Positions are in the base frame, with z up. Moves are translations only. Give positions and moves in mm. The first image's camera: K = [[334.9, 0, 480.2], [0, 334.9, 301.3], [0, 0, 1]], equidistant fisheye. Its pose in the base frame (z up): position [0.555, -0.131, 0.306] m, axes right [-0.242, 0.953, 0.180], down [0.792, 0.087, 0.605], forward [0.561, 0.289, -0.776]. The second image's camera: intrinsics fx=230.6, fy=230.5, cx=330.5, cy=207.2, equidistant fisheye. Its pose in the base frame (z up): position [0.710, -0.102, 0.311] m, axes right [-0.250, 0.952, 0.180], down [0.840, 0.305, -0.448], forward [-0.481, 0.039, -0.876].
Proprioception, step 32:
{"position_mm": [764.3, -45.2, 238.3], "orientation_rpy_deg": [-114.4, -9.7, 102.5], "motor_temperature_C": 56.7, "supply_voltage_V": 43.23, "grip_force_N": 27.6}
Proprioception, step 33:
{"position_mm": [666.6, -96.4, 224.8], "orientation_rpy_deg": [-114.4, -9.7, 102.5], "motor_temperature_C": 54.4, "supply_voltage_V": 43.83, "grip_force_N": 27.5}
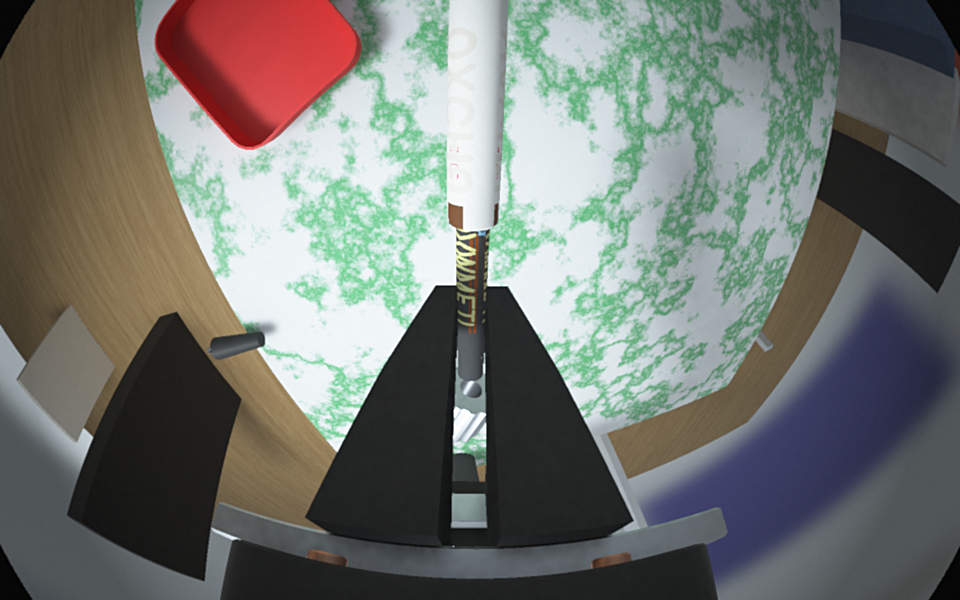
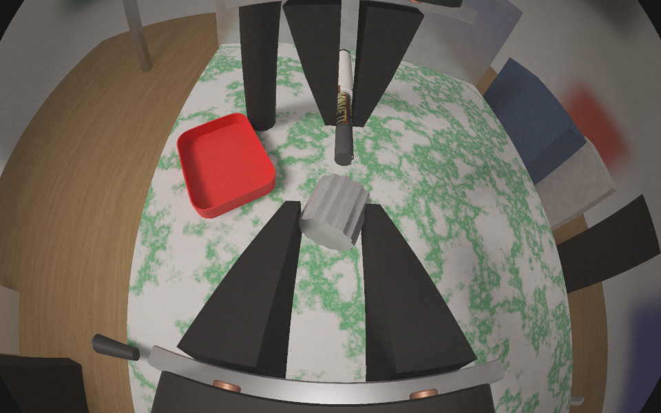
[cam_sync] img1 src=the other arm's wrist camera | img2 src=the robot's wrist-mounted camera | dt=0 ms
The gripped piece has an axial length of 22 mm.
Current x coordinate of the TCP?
666.6 mm
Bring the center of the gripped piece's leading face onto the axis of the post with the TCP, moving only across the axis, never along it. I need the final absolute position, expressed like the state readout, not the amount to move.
[666.5, -97.8, 230.3]
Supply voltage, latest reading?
43.83 V
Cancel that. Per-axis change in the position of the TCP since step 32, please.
[-97.7, -51.2, -13.5]
